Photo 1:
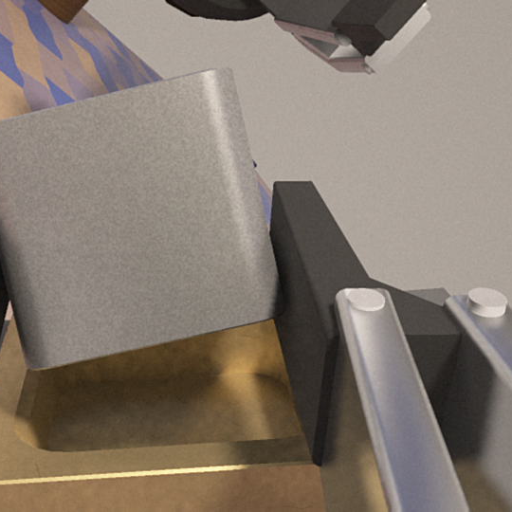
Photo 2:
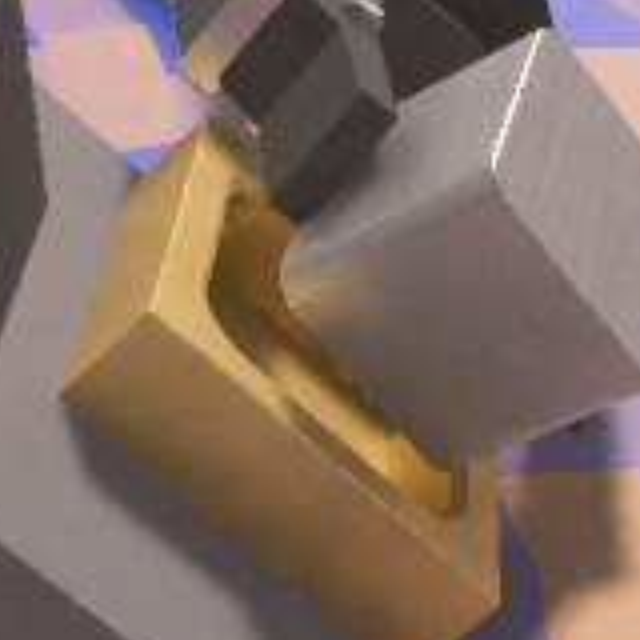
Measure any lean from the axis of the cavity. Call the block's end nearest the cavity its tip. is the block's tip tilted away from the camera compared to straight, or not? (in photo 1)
no

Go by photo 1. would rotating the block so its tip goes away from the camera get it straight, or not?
yes

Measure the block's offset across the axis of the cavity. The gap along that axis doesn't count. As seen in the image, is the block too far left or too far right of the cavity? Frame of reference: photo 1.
Too far left

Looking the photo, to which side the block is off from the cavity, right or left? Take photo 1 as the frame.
Left

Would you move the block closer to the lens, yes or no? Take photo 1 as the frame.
No

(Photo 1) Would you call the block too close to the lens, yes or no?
Yes

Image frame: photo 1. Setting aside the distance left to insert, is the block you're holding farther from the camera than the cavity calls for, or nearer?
Nearer

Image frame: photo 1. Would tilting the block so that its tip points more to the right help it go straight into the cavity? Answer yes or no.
no

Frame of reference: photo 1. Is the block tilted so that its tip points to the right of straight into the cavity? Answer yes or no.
yes

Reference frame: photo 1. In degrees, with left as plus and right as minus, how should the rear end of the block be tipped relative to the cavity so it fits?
-8°
